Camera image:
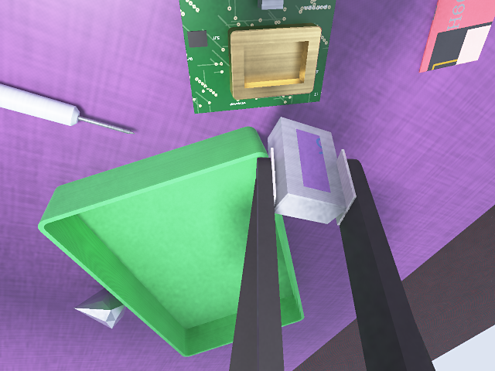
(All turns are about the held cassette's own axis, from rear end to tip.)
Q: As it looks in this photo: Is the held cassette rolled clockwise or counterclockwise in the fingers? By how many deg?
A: clockwise, 20°
